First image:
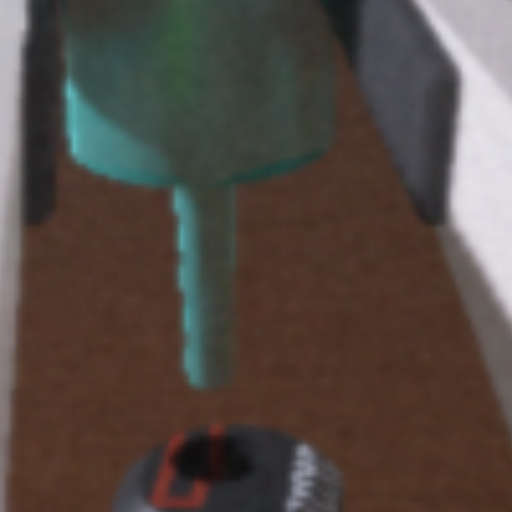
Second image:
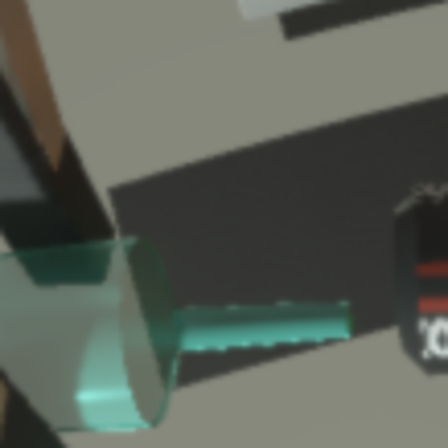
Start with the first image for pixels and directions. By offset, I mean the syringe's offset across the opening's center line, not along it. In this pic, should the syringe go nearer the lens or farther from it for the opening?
Nearer
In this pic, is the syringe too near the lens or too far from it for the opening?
Too far
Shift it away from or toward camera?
Toward
